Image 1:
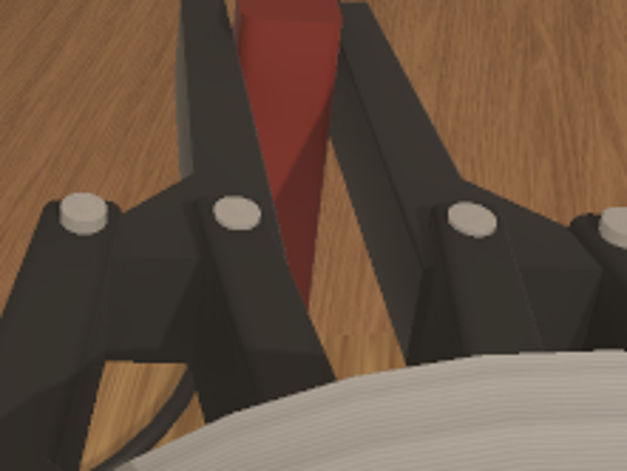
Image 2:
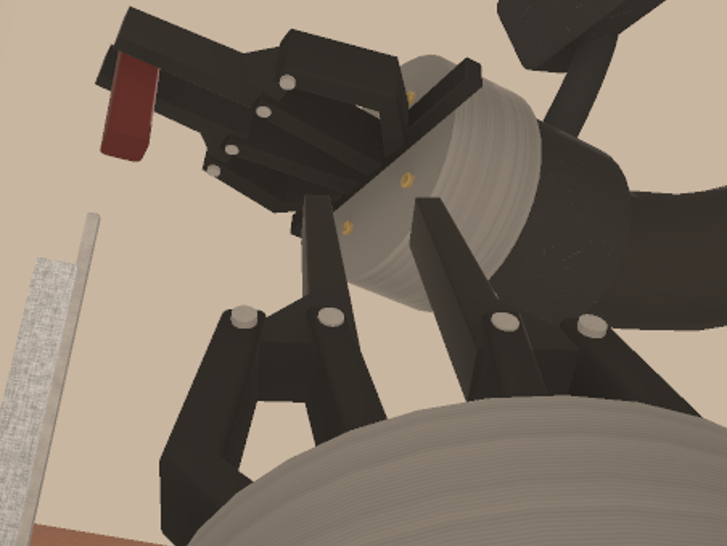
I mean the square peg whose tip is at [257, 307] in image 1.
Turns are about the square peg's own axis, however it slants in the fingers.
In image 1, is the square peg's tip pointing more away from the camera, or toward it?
away
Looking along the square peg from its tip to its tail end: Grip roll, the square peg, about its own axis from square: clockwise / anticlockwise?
anticlockwise
